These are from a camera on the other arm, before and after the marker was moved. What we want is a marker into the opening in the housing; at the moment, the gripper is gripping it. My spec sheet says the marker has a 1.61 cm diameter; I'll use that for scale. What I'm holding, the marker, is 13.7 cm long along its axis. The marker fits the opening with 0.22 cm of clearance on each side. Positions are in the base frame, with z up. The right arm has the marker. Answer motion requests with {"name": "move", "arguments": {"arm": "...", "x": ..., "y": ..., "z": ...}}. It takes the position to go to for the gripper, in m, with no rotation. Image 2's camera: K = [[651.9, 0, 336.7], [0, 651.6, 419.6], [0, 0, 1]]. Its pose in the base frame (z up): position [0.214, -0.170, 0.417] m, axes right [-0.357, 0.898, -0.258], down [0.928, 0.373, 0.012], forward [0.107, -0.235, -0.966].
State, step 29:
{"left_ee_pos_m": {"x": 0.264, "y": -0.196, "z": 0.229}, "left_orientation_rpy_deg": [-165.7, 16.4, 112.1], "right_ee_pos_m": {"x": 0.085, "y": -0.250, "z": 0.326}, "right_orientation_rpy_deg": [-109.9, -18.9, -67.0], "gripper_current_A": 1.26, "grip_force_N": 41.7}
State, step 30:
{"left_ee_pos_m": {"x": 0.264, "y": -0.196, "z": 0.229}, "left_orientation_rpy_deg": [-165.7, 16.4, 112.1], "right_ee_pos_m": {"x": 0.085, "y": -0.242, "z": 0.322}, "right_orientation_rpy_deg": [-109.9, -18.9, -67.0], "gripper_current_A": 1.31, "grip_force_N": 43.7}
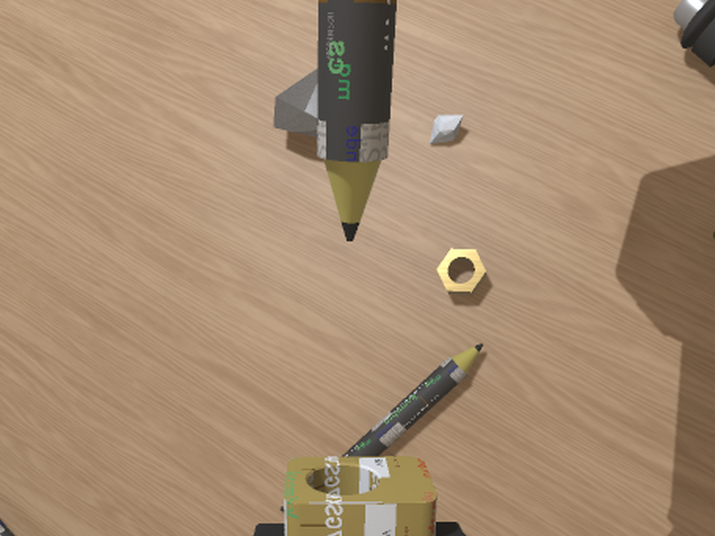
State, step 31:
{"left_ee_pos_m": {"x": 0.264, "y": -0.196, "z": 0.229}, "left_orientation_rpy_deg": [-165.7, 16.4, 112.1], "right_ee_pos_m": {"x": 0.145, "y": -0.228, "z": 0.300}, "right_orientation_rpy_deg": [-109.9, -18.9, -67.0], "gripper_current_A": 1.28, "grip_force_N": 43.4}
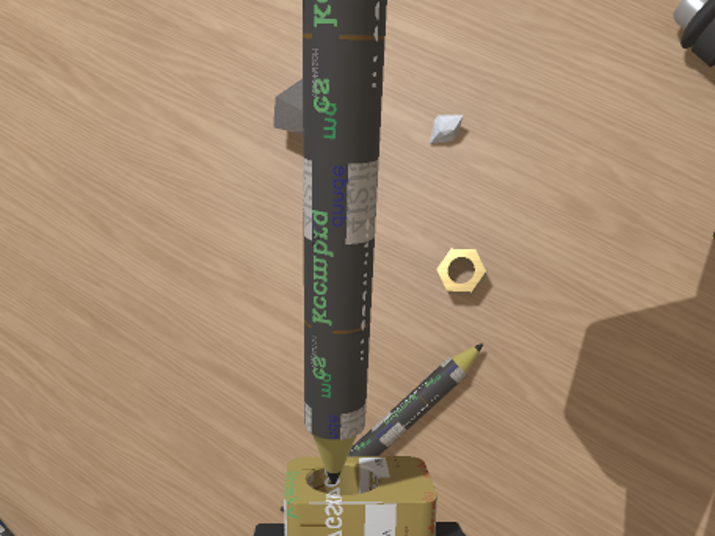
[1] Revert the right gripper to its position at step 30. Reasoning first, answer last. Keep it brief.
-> Now at {"x": 0.145, "y": -0.228, "z": 0.300}
Move by {"x": -0.060, "y": -0.014, "z": 0.022}
x: 0.145 - 0.060 = 0.085
y: -0.228 - 0.014 = -0.242
z: 0.300 + 0.022 = 0.322
Answer: {"name": "move", "arguments": {"arm": "right", "x": 0.085, "y": -0.242, "z": 0.322}}
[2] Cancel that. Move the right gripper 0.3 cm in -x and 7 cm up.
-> {"name": "move", "arguments": {"arm": "right", "x": 0.142, "y": -0.228, "z": 0.370}}
